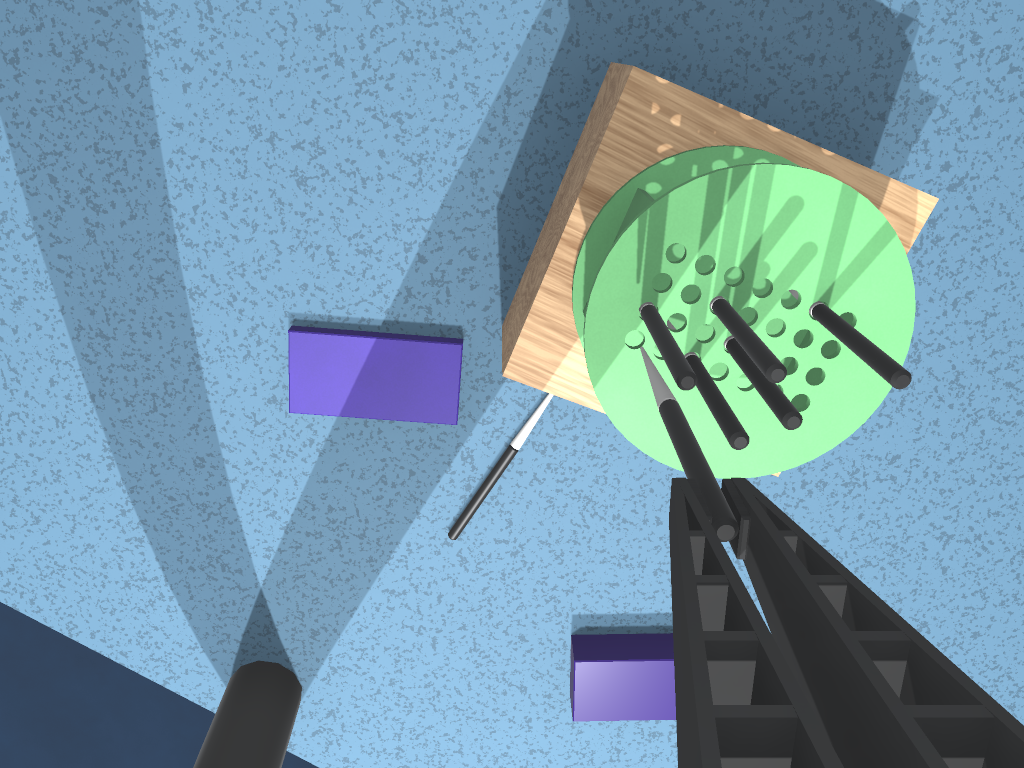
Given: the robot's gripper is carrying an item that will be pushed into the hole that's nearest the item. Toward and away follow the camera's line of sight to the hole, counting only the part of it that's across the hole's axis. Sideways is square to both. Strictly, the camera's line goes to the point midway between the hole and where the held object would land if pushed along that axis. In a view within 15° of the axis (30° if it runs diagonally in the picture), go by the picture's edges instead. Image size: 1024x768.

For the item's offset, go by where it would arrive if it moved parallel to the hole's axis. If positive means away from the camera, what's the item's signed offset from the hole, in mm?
-2.7 mm

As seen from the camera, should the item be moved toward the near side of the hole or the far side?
far
